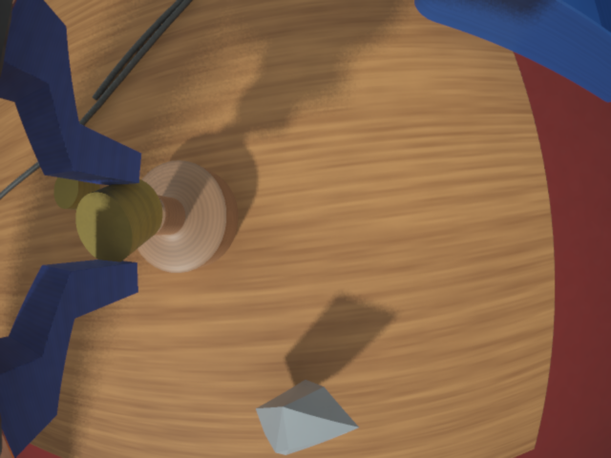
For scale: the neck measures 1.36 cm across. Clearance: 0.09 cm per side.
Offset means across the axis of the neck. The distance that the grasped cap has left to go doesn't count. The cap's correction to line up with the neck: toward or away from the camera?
Away
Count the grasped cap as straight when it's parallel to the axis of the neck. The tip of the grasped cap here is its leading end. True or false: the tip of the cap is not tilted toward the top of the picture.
False
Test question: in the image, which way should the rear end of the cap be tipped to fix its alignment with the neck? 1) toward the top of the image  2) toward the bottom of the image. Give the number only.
1
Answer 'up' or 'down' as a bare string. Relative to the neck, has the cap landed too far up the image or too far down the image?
up
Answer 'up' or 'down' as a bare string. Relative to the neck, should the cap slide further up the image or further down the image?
down
